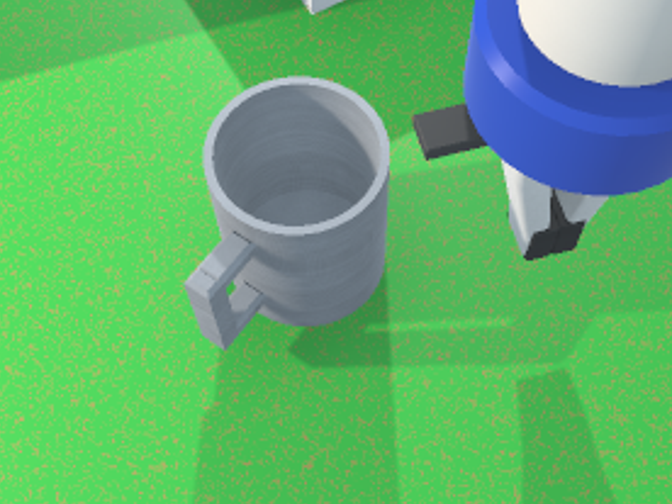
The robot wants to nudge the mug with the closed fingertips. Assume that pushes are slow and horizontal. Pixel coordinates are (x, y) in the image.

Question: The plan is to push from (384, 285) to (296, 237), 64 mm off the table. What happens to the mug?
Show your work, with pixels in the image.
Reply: In the image, it goes mostly left.
The center of mass is at (293, 226). Projected to the push's height, it's at (289, 190).
The push's line passes below the center of mass.
Pushing left, below the center of mass, turns it clockwise.
Answer: It slides, and turns clockwise by about 20° (seen from above).
